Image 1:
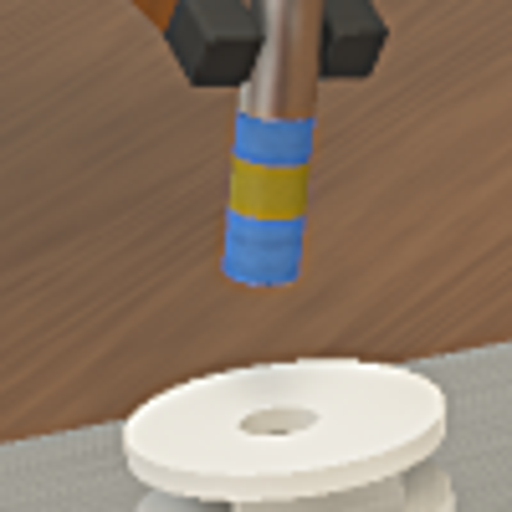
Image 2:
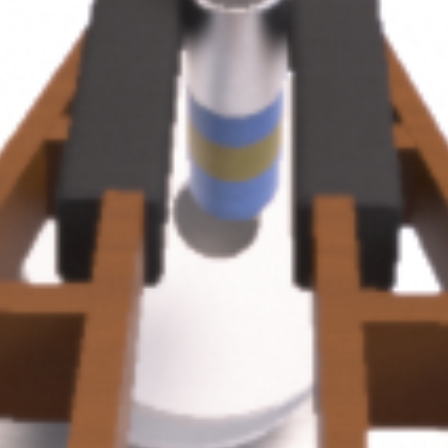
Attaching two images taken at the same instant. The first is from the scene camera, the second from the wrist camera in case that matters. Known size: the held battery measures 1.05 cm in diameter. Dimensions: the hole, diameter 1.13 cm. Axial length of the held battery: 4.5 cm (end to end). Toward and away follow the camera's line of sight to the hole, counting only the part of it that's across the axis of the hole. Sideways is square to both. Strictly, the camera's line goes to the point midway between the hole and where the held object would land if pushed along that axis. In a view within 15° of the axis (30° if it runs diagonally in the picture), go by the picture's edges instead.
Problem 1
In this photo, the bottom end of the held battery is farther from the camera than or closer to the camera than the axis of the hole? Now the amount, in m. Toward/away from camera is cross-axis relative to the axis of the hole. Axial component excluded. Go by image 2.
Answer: Closer, 0.0037 m

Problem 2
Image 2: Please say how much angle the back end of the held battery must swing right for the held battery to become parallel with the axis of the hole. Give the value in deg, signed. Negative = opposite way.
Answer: 10
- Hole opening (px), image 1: (278,421)
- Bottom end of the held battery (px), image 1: (260,274)
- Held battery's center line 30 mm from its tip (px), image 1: (280,69)
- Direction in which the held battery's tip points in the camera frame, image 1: [-0.15, 0.96, 0.25]
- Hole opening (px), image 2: (217,212)
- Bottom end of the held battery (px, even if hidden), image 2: (234,176)
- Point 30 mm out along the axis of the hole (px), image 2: (260,114)
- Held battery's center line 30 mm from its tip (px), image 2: (235,39)
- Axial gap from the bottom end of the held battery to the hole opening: 0.0208 m
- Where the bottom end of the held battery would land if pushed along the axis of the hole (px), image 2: (206,240)
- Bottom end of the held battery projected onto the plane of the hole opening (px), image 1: (274,412)
